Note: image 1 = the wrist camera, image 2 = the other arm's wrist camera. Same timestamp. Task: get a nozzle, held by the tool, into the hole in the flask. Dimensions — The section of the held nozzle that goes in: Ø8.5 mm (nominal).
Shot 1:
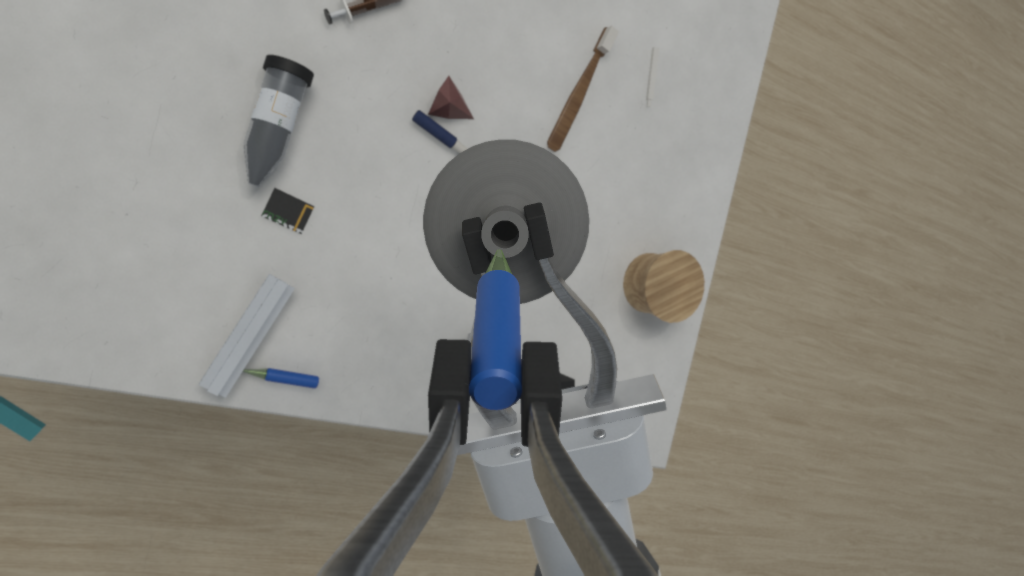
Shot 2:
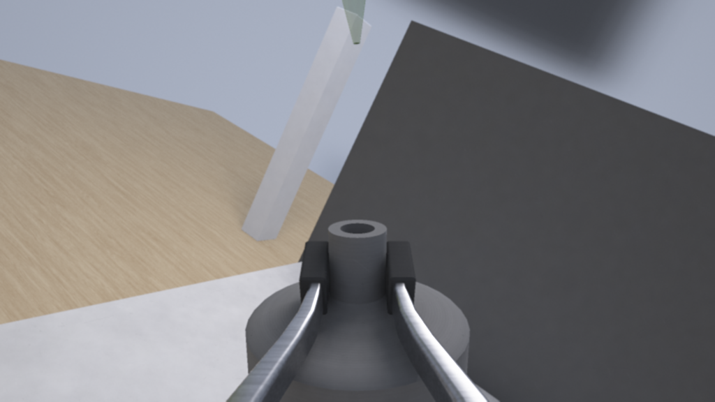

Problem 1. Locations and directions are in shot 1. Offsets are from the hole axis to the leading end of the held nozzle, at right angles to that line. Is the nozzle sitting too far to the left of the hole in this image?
Yes
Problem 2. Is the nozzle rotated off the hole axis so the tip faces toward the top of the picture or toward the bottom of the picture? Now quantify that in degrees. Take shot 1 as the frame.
19 deg up
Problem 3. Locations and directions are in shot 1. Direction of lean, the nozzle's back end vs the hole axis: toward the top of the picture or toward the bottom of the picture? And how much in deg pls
19 deg down
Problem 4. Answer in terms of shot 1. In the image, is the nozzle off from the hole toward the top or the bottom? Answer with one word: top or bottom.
top
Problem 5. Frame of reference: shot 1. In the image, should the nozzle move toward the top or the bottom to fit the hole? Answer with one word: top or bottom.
bottom
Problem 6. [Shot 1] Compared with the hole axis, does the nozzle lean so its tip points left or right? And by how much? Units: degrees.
1 deg left
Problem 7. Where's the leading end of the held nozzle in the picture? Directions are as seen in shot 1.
(499, 252)
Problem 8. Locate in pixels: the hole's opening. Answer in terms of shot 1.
(504, 234)
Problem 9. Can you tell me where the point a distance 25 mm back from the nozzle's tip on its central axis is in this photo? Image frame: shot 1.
(497, 302)
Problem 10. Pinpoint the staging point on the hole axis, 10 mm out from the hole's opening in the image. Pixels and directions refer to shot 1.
(504, 238)
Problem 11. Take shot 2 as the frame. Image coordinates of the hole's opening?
(357, 228)
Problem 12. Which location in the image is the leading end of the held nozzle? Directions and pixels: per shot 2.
(356, 43)
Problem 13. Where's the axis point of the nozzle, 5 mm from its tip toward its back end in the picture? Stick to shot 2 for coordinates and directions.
(355, 22)
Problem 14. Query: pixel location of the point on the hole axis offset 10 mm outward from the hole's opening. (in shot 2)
(357, 192)
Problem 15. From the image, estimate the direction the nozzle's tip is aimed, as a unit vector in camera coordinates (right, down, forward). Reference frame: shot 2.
[0.06, 0.84, 0.54]
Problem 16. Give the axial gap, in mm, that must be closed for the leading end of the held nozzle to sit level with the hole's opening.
47.8 mm
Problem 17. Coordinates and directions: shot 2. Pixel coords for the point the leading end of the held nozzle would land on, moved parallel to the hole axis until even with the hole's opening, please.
(356, 226)
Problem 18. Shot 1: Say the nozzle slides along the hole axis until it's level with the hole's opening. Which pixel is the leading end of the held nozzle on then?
(502, 228)
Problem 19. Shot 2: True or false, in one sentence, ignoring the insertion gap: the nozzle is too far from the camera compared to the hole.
True, it is too far from the camera.
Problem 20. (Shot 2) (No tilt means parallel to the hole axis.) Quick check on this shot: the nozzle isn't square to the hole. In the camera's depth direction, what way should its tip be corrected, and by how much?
Toward the camera, 18°
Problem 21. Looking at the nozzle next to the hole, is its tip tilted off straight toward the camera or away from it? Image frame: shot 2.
Its tip is tilted off away from the camera.
